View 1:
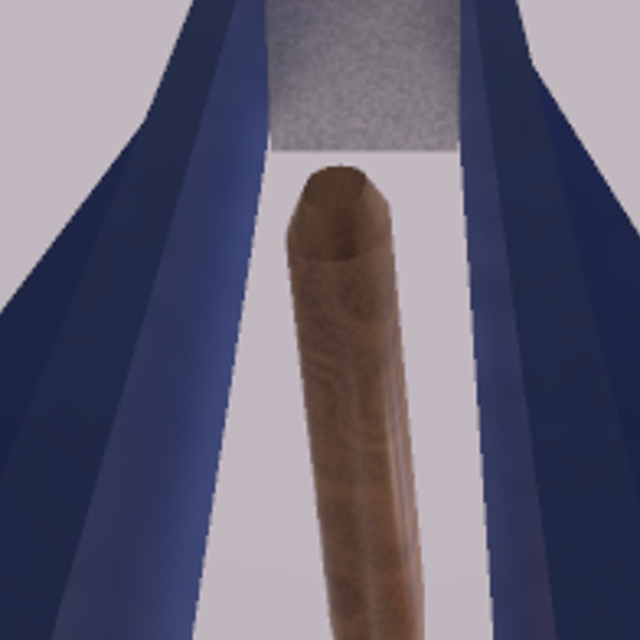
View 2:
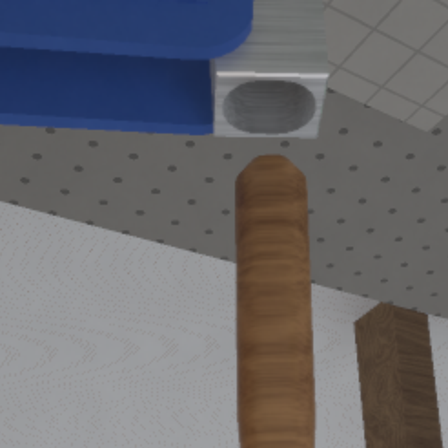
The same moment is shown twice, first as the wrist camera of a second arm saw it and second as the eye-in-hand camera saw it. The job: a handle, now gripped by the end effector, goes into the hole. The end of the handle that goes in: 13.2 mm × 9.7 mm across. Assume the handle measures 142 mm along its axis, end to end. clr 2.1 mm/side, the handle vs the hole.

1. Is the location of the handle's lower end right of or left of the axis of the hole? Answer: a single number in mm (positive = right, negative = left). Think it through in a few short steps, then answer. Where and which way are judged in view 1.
Leading end at [334, 186], hole at [366, 96]
Gap along the axis ≈ 9.8 mm
Pushed straight in, it lands at [332, 97]
Its miss has a component of 33.8 px left
Scale that way ≈ 10.72 px/mm
Offset = 33.8 / 10.72 = 3.2 mm
=> -3.2

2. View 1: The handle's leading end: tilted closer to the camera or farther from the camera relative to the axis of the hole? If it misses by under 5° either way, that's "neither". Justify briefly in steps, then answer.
Leading end at [334, 186]
50 mm back along its center line: [376, 594]
If it were straight, that would be at [342, 578]
The difference has a component of 18.8 px closer to the camera
At about 7.33 px/mm, that's 18.8 / 7.33 = 2.6 mm
Its tail end leans asin(2.6 / 50) = 3° that way, so its leading end points farther from the camera
=> neither

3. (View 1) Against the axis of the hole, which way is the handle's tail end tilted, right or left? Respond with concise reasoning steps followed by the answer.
Leading end at [334, 186]
50 mm back along its center line: [376, 594]
If it were straight, that would be at [342, 578]
The difference has a component of 34.2 px right
At about 9.34 px/mm, that's 34.2 / 9.34 = 3.7 mm
Its tail end leans asin(3.7 / 50) = 4° that way, so its leading end points left
=> right

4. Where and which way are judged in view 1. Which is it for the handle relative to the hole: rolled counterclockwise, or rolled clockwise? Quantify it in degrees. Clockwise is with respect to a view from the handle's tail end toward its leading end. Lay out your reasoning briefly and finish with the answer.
Across its leading end, its midline runs from [304, 186] to [364, 186]
Matched to the hole, that would run from [304, 188] to [365, 184]
So it's rolled about 7° counterclockwise
=> 7° counterclockwise

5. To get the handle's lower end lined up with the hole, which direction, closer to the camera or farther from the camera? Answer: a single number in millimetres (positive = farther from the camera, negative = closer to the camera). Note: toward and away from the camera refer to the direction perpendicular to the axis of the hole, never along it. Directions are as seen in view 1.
0.1

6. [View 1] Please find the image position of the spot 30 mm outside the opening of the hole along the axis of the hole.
[369, 355]

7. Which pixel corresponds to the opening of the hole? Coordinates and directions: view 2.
[269, 108]

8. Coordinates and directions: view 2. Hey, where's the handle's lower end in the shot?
[270, 166]

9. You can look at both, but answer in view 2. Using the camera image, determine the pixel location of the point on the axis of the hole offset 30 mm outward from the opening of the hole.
[280, 255]

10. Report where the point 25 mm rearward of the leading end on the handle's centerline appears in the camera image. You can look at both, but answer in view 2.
[273, 283]

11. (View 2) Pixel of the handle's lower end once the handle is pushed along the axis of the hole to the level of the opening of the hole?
[267, 120]
